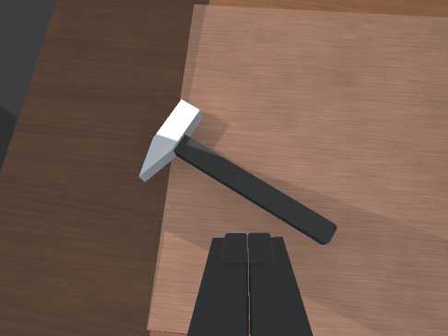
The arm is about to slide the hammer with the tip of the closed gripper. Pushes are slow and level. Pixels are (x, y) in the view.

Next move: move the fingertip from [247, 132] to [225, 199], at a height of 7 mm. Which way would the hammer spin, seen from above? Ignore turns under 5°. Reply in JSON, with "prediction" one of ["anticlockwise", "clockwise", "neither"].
{"prediction": "clockwise"}

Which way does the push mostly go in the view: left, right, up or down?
down
